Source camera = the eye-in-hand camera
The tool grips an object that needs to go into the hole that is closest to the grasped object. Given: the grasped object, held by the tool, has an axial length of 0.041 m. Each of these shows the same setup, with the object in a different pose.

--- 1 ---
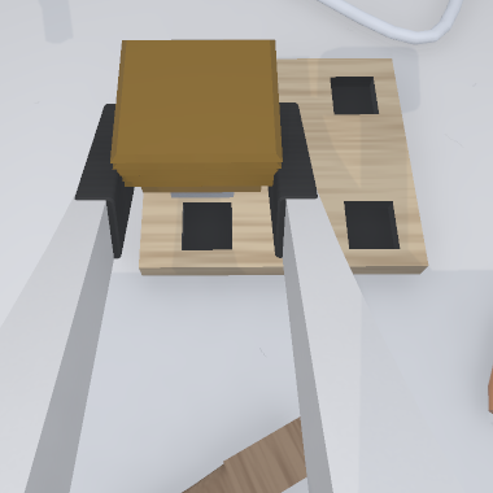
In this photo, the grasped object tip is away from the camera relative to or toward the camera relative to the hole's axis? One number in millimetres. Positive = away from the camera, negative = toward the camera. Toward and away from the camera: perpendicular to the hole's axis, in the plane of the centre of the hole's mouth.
0.0
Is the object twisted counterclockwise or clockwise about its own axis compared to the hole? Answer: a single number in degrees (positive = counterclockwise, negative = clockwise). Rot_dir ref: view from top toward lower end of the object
0
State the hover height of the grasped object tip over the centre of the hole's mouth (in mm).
45.8

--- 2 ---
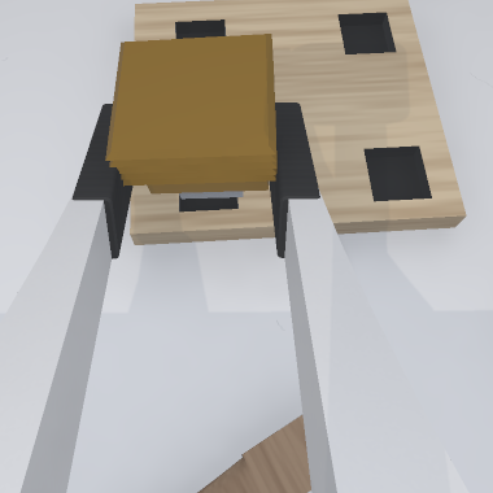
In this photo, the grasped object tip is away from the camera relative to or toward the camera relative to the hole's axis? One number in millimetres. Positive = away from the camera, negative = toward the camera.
-1.6
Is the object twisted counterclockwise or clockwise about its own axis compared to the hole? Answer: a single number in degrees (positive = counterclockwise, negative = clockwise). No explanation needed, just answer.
-4
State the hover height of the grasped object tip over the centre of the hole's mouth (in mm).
11.6

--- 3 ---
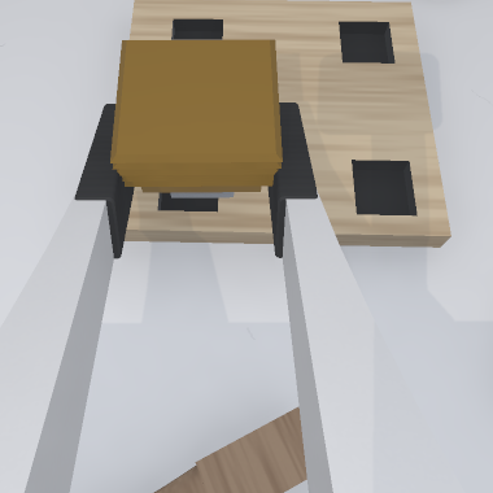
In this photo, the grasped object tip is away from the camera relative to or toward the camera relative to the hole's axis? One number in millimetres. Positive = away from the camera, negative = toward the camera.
-0.6
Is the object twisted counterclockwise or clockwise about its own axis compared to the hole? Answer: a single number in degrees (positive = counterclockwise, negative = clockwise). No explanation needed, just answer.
2
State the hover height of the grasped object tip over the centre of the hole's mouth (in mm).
9.1

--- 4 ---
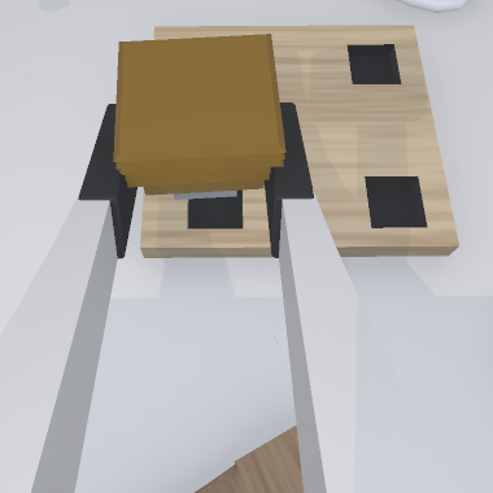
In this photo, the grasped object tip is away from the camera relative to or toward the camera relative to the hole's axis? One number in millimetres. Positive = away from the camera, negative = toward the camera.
-0.2
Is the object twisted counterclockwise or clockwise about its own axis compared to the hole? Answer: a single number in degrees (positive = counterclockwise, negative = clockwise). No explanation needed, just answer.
3
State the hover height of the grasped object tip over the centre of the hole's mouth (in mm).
24.6

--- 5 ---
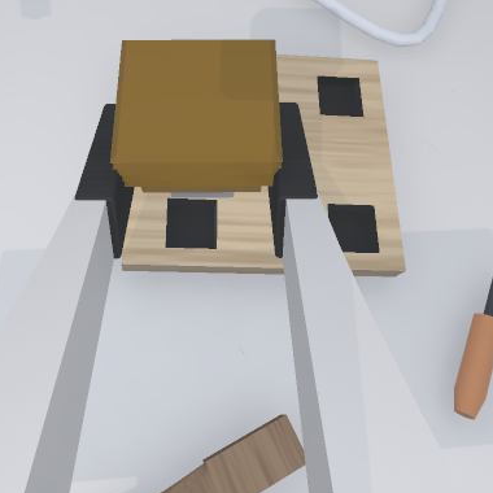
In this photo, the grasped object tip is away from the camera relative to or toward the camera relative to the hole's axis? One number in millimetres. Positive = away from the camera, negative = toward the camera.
2.7
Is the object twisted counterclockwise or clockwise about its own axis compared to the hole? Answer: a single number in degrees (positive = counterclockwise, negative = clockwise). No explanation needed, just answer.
0
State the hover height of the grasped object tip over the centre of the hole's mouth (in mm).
43.1

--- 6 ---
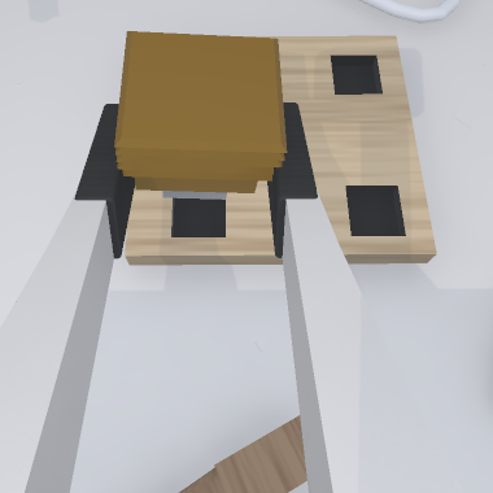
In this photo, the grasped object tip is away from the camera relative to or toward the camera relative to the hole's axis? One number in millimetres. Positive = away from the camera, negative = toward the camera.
-0.1
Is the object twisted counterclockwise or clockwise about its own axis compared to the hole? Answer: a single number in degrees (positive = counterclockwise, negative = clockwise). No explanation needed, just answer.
0
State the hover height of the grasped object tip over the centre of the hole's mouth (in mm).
30.5

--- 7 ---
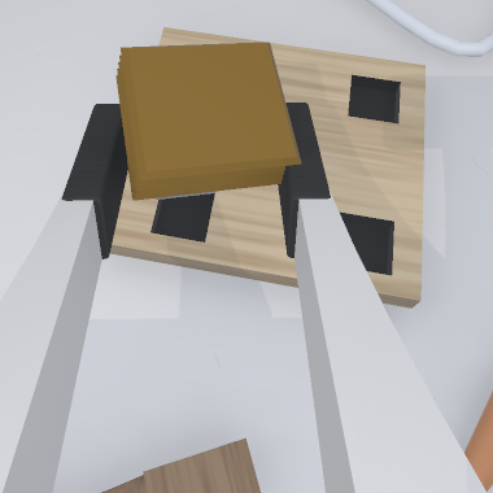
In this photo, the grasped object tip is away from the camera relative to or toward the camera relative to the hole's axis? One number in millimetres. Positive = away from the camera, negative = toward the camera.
2.9
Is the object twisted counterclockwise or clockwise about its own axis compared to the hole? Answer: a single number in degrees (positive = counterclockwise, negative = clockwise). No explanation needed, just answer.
22
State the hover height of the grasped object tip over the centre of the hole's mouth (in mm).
25.7
